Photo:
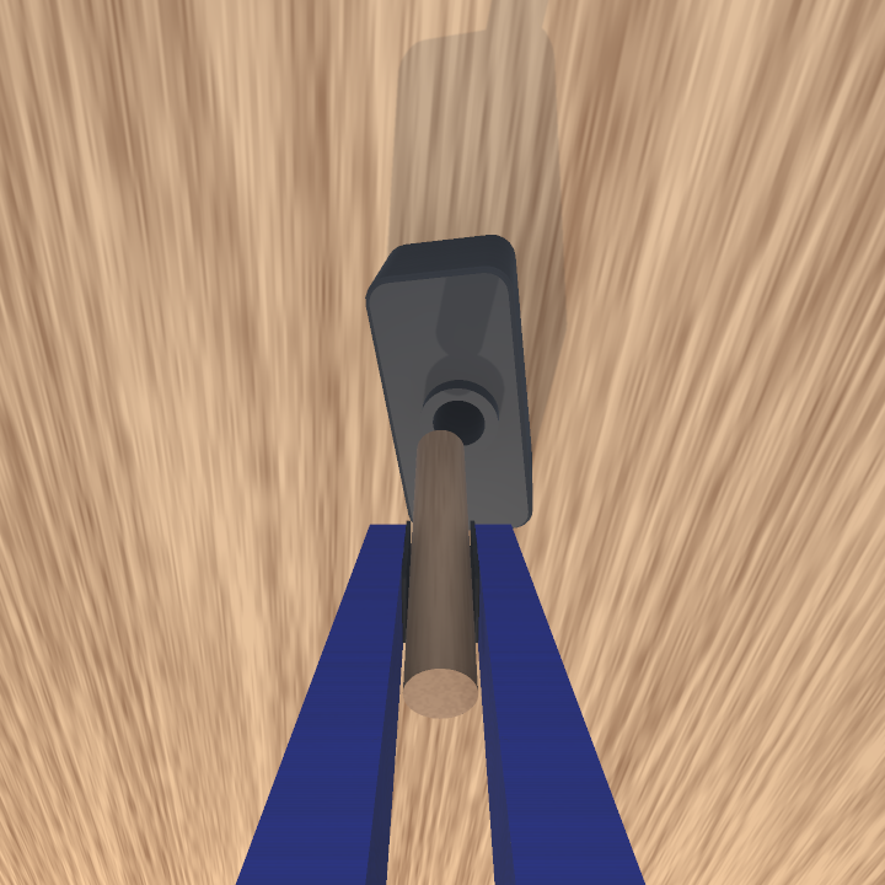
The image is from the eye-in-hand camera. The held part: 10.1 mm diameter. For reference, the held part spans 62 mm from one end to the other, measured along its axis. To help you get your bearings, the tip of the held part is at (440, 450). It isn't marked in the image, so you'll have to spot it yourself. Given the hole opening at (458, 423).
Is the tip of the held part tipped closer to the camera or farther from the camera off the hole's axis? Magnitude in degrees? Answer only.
1° farther
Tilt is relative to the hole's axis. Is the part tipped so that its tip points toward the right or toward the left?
Its tip points toward the left.
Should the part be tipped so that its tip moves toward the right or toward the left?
Its tip should move toward the right.
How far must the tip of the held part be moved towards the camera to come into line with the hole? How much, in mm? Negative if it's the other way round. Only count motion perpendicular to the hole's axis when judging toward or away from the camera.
2.3
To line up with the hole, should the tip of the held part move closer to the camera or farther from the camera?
closer
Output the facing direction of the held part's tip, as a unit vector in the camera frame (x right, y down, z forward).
[0.00, -0.52, 0.85]
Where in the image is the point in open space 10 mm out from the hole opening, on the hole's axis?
(454, 447)
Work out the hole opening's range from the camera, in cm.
15.0 cm
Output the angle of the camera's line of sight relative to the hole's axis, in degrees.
30
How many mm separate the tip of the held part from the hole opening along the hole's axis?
8.7 mm
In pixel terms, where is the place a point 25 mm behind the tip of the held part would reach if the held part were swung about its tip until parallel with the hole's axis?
(425, 522)
